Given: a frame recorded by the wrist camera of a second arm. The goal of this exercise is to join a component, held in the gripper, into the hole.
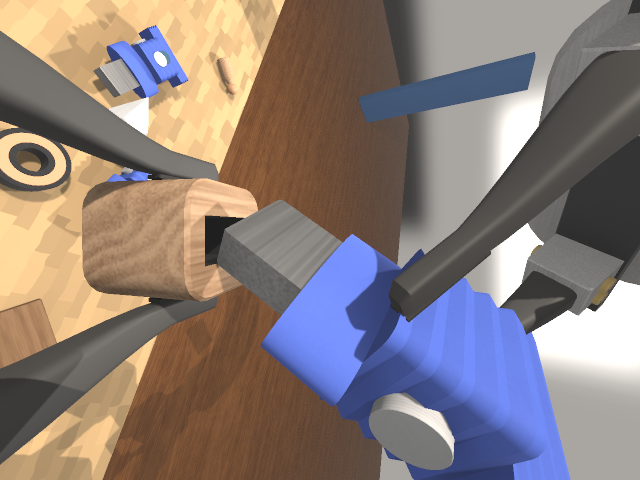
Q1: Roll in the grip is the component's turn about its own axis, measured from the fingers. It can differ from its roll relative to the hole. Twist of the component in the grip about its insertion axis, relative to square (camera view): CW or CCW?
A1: CW

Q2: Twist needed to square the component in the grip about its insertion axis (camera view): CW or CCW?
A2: CCW

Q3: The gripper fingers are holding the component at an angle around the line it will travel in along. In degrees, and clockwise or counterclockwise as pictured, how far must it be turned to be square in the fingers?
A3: 29 degrees, counterclockwise

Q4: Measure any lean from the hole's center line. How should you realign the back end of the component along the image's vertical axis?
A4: Tilt it up

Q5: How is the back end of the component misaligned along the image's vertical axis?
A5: Tilted down

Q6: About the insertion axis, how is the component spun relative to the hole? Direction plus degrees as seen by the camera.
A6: CCW 28°

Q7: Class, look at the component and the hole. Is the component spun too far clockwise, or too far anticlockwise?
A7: anticlockwise

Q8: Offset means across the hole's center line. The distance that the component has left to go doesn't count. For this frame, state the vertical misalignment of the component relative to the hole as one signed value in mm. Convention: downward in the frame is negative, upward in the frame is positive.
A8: +3.1 mm

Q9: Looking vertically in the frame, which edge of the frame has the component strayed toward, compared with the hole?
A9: The top edge

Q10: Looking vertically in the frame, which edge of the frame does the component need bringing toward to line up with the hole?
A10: The bottom edge
